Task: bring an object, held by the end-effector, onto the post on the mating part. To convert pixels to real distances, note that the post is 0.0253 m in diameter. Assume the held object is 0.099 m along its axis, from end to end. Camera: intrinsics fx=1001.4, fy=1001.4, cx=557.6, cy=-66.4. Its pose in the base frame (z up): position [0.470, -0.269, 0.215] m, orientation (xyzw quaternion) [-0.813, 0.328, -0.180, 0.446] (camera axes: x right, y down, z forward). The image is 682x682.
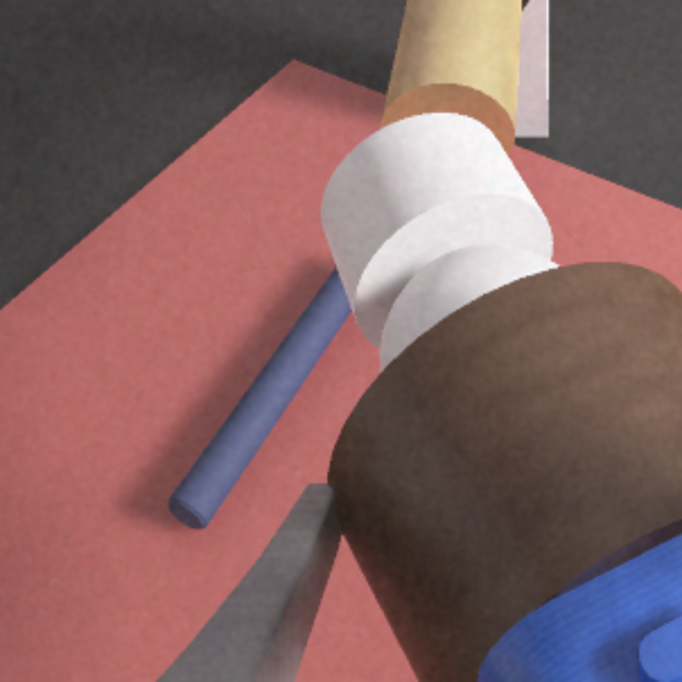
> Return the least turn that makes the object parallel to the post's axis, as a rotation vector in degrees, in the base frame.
[2, -2, -25]

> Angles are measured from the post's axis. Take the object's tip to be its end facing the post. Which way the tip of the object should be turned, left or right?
It should be turned to the right.

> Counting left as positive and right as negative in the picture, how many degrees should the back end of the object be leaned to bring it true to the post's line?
24°

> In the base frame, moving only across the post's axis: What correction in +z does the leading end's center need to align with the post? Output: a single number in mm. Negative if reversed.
-5

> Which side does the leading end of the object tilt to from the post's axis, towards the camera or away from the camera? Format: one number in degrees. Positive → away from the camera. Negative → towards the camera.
7

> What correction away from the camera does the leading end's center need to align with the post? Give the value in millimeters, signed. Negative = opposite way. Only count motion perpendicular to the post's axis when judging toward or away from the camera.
4

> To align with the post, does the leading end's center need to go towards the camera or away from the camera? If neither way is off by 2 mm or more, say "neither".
Away

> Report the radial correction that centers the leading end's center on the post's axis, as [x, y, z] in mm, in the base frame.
[2.5, -2.4, -5.0]

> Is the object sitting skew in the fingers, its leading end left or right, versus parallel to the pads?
Left
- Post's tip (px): (447, 134)
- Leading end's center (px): (415, 190)
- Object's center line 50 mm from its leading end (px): (535, 439)
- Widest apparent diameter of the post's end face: 135 px
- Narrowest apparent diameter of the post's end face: 98 px
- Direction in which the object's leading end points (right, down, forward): [-0.43, -0.45, 0.79]
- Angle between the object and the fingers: 38°
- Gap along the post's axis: 19 mm
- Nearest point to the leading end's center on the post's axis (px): (437, 211)
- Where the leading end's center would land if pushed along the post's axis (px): (427, 114)
